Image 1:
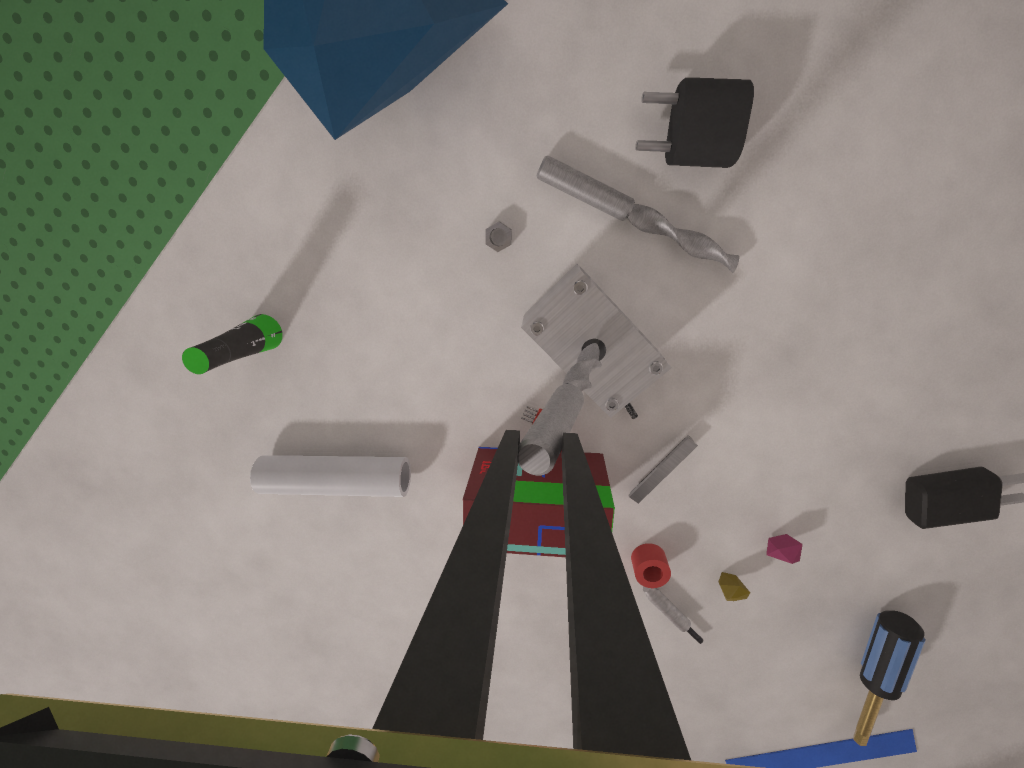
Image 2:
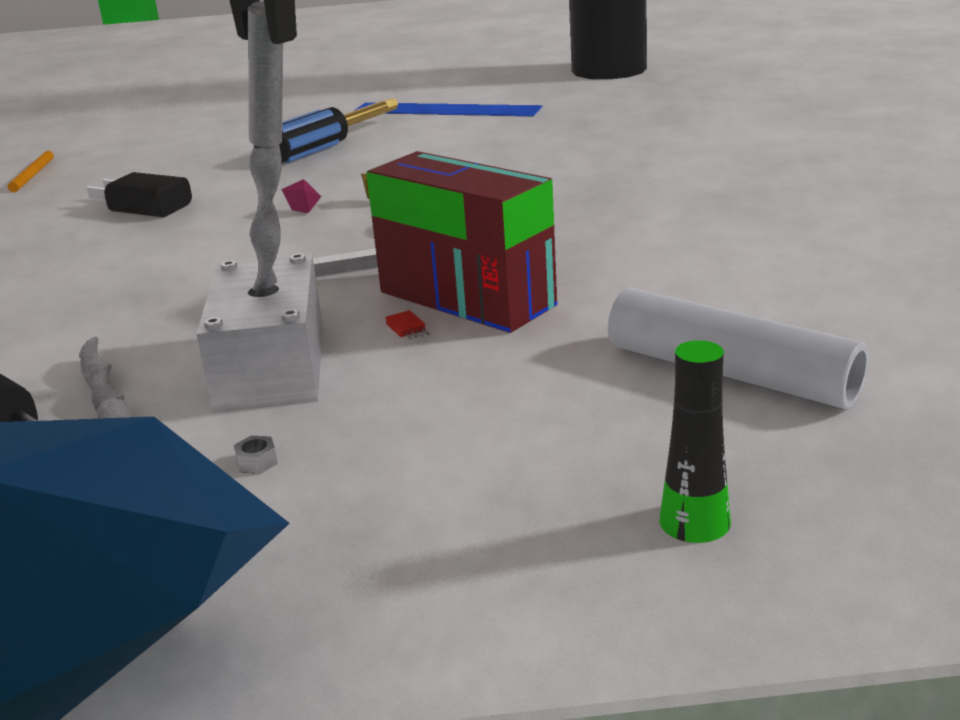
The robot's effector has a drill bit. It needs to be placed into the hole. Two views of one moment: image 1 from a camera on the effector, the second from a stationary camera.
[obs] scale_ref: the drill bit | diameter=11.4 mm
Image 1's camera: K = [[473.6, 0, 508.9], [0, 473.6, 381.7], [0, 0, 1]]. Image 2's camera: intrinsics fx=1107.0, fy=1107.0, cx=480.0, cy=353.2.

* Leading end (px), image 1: [593, 354]
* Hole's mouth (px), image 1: [593, 350]
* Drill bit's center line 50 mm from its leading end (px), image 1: [573, 389]
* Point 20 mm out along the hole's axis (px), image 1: [597, 362]
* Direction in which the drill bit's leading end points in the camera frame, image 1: [0.31, -0.32, 0.89]
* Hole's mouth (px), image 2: [263, 290]
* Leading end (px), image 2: [264, 284]
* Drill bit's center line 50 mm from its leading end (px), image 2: [265, 166]
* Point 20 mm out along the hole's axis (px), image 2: [254, 241]
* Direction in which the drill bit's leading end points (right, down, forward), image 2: [-0.12, 0.80, 0.58]
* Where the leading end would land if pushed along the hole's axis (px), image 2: [265, 289]
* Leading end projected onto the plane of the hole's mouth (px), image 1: [593, 353]

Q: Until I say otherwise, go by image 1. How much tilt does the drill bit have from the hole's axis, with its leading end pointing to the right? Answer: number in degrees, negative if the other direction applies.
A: 12.8

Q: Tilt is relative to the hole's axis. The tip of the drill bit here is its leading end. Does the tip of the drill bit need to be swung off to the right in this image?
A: No.

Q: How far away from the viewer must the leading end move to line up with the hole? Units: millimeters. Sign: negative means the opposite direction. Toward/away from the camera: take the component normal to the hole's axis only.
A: -1.2

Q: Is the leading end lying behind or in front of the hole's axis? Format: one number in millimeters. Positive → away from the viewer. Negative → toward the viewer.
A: 1.2

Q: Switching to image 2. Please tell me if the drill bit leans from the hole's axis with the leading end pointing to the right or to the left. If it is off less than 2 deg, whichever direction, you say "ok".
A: Left

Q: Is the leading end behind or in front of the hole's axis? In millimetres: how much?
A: Behind, 0.7 mm
